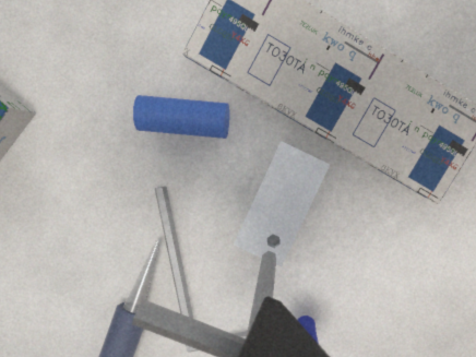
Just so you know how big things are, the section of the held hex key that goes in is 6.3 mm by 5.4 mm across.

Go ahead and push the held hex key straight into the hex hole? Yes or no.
No. Swing the held hex key's tail end 5.3 degrees up in the image, pivoting on its leading end. Shift the held hex key 0.0009 m up in the image. Then slide it straight in.
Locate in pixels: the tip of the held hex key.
(269, 257)
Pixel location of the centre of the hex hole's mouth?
(273, 241)
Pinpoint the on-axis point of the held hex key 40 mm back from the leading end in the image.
(264, 291)
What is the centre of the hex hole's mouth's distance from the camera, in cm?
23.5 cm
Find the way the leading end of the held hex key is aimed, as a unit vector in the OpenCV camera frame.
[-0.01, -0.23, 0.97]
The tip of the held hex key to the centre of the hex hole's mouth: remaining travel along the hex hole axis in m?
Hard to tell from nearly end-on: probably 0.0220 to 0.0470 m. A look from the side would help.
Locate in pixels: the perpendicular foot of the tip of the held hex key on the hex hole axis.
(269, 255)
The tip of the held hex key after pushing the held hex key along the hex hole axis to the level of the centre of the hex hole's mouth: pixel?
(273, 242)
